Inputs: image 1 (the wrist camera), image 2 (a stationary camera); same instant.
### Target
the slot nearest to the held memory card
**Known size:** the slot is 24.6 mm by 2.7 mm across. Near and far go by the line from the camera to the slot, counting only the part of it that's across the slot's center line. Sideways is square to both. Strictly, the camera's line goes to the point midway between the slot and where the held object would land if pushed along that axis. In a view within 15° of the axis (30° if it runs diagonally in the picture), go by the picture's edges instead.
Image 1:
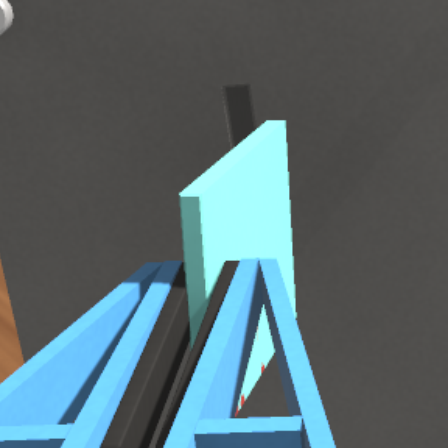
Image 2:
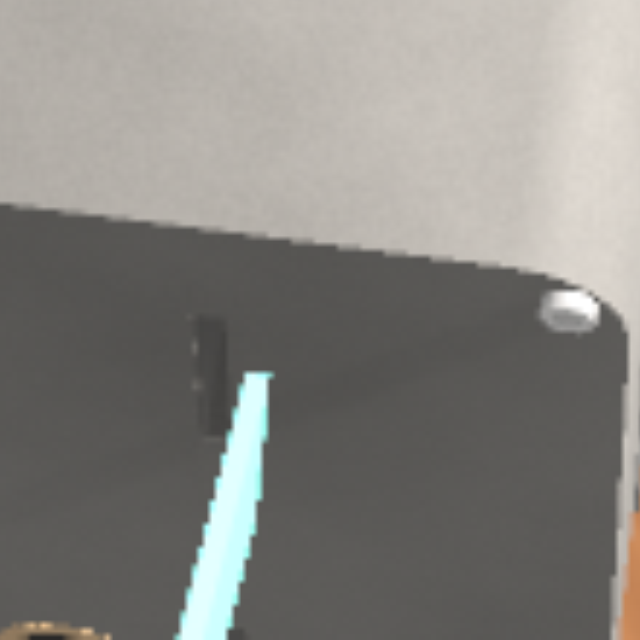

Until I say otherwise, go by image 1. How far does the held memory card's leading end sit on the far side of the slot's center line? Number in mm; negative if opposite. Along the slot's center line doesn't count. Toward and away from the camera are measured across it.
0.5
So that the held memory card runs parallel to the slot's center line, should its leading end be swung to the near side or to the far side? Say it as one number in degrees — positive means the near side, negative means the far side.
4.7
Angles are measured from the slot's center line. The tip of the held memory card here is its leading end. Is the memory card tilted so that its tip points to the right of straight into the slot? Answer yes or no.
yes
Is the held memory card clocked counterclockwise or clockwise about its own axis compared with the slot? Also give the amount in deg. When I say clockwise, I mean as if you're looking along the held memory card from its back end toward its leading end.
Clockwise, 3.3 degrees
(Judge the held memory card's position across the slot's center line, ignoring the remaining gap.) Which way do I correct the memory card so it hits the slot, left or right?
left
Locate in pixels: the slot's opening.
(251, 184)
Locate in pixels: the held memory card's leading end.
(282, 219)
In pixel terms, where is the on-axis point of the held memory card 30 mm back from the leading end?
(205, 313)
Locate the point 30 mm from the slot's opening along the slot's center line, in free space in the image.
(193, 302)
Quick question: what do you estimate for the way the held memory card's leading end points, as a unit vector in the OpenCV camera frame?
[0.09, -0.18, 0.98]
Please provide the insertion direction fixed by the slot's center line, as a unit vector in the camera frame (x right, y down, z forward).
[0.01, -0.30, 0.95]
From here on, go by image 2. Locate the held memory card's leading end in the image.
(251, 445)
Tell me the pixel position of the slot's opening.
(213, 381)
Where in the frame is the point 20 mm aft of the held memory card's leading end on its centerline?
(204, 631)
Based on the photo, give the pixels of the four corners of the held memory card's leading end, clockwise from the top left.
(247, 369), (269, 374), (255, 518), (234, 513)
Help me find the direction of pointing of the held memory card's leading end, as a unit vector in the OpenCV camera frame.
[0.23, -0.66, 0.72]
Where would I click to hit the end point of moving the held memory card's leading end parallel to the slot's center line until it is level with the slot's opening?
(258, 401)
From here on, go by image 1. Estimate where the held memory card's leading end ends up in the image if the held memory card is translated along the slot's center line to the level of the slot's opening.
(288, 204)
